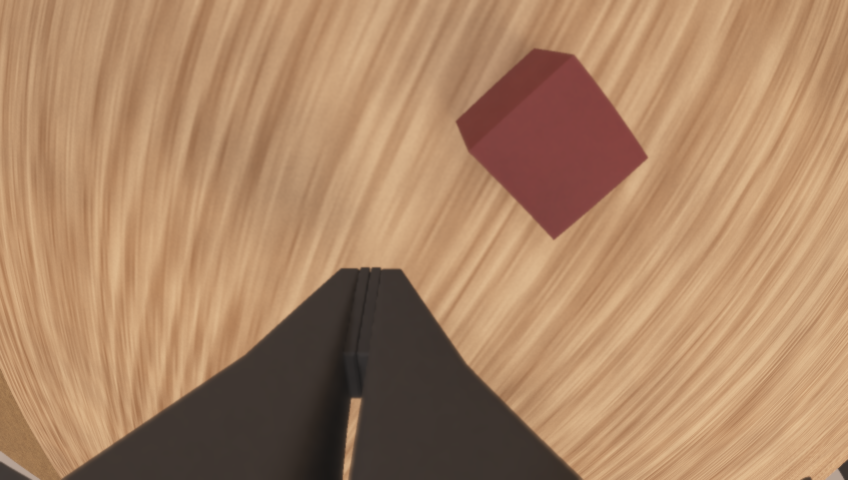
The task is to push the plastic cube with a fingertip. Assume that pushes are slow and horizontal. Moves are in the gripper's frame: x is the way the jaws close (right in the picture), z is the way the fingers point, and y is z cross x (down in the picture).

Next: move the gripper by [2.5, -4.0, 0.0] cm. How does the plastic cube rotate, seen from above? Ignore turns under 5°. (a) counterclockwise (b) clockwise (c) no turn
b

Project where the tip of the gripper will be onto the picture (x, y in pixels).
[494, 118]

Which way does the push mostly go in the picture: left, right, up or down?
up

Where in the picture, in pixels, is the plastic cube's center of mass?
[545, 135]
